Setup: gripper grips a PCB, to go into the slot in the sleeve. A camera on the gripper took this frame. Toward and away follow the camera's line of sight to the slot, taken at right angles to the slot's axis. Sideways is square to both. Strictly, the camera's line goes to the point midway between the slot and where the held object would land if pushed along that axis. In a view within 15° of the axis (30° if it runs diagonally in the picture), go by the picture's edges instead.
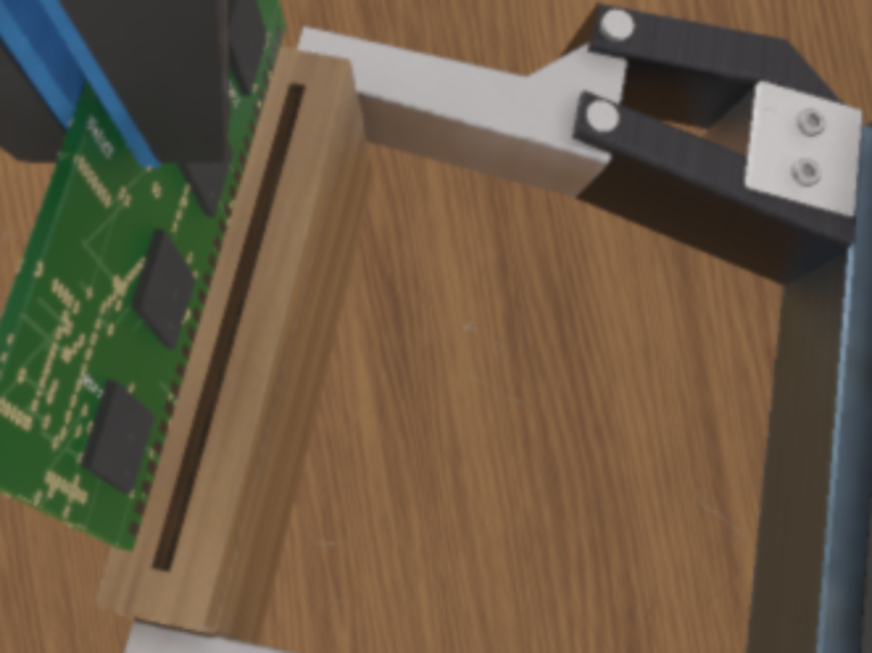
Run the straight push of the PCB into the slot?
Yes. It's lined up and straight, so slide it straight in.
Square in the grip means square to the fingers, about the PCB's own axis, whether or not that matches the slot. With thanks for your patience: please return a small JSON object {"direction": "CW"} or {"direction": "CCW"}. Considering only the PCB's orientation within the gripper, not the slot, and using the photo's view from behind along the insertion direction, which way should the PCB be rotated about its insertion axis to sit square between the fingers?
{"direction": "CCW"}
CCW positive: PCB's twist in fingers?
-11°
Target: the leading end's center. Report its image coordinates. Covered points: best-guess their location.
[209, 265]
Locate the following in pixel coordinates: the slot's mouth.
[234, 307]
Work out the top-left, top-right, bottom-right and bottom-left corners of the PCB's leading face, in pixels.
[271, 32], [284, 34], [136, 542], [120, 538]
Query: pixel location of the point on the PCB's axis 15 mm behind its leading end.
[181, 217]
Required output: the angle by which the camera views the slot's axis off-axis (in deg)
20
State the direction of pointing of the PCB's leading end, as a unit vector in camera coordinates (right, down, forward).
[0.00, 0.42, 0.91]
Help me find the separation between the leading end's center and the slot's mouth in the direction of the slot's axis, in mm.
16.1
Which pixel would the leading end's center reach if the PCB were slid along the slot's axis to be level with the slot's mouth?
[234, 308]
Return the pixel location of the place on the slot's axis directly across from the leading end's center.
[209, 265]
